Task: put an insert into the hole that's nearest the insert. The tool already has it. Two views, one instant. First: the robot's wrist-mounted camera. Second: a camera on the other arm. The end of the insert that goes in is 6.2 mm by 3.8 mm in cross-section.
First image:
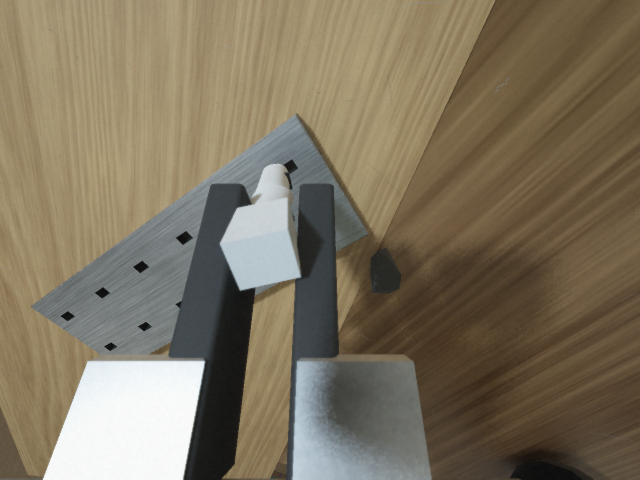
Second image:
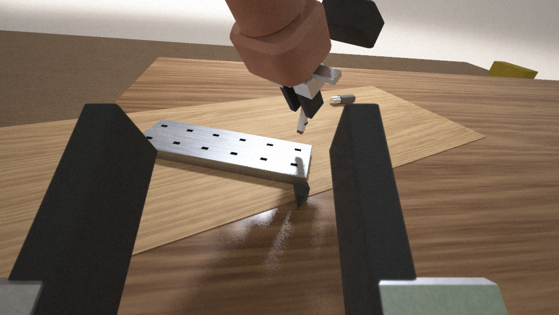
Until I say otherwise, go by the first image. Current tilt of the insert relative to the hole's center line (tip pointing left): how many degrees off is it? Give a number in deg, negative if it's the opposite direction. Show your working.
Tip at x=276, y=173
50 mm back along its center line: x=266, y=237
If it were straight, that would be at x=234, y=230
The difference has a component of 30.5 px right
At about 5.44 px/mm, that's 30.5 / 5.44 = 5.6 mm
Its back end leans asin(5.6 / 50) = 6° that way, so its tip points left
So: 6
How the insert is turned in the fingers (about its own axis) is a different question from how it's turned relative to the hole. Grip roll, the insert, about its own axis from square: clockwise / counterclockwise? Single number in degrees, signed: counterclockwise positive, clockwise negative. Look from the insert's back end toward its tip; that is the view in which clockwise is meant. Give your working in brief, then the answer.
Across its tip, its midline runs from x=267, y=175 to x=284, y=171
Square in the fingers, that would run from x=267, y=173 to x=285, y=173
So it's rolled about 10° counterclockwise
So: 10
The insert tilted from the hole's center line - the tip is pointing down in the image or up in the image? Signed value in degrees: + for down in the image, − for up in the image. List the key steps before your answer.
Tip at x=276, y=173
50 mm back along its center line: x=266, y=237
If it were straight, that would be at x=234, y=230
The difference has a component of 8.0 px down in the image
At about 4.98 px/mm, that's 8.0 / 4.98 = 1.6 mm
Its back end leans asin(1.6 / 50) = 2° that way, so its tip points up in the image
So: -2
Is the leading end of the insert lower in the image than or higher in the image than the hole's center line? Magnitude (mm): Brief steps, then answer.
Tip at x=276, y=173, hole at x=288, y=168
Gap along the axis ≈ 19.6 mm
Pushed straight in, it lands at x=283, y=163
Its miss has a component of 4.5 px up in the image
Scale that way ≈ 2.39 px/mm
Offset = 4.5 / 2.39 = 1.9 mm
So: 1.9 mm higher
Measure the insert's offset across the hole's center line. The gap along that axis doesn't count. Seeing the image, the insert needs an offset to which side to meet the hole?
The right
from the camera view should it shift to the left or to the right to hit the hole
to the right
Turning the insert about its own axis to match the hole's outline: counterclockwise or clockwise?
Counterclockwise
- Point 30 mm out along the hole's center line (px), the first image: x=278, y=185
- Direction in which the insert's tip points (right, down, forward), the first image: [-0.11, -0.47, 0.88]
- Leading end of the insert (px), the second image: x=299, y=132
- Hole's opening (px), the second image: x=297, y=149
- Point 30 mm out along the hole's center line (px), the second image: x=301, y=124
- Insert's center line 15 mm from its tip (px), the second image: x=302, y=120
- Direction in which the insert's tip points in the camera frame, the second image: [-0.15, 0.76, 0.64]
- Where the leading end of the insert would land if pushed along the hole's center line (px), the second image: x=297, y=148
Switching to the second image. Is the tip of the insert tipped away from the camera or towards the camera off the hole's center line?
Away
